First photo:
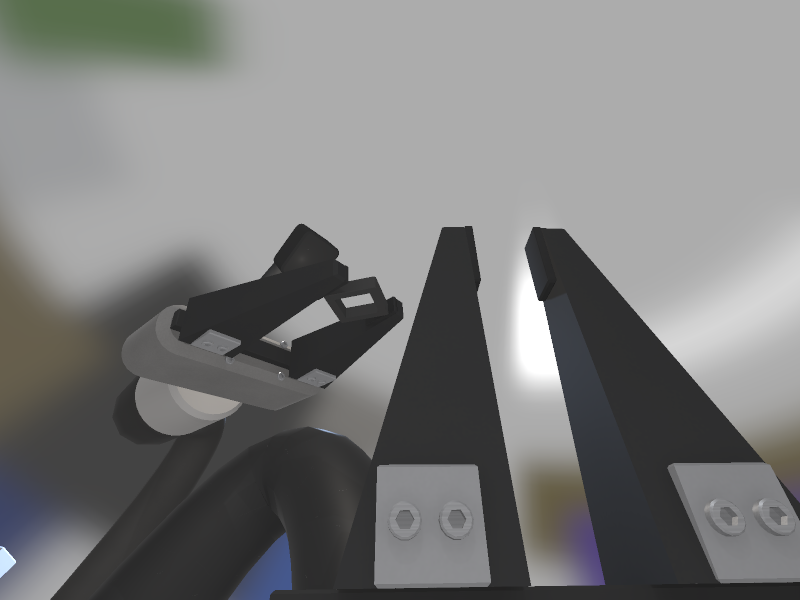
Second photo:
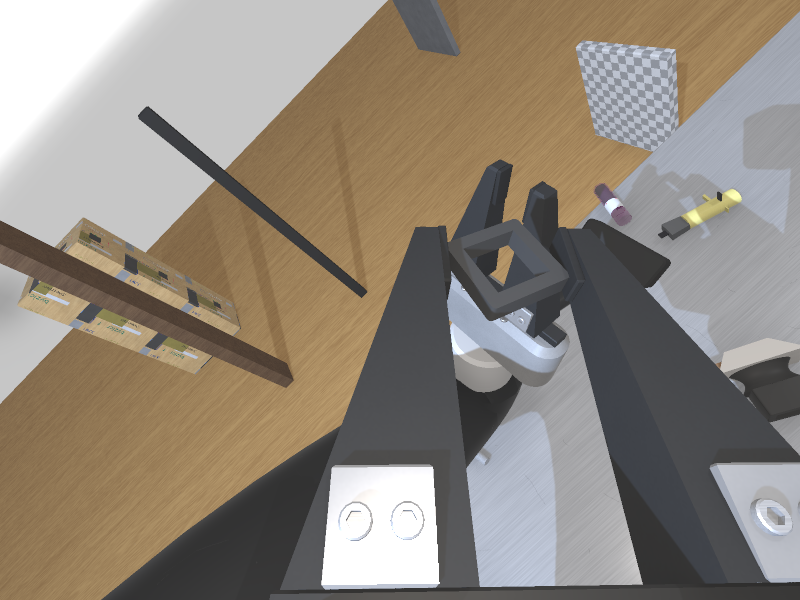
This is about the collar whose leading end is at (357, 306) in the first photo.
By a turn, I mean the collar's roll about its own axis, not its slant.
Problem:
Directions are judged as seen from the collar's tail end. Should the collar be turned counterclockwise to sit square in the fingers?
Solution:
No
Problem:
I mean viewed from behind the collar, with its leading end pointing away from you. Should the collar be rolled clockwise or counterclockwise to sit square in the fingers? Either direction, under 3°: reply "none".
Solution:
Clockwise
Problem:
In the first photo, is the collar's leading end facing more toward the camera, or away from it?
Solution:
Toward
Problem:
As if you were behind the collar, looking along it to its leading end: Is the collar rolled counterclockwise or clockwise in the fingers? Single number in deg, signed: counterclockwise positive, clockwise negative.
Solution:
26
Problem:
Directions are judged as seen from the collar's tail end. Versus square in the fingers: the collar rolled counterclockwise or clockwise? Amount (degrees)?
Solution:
Counterclockwise, 26°
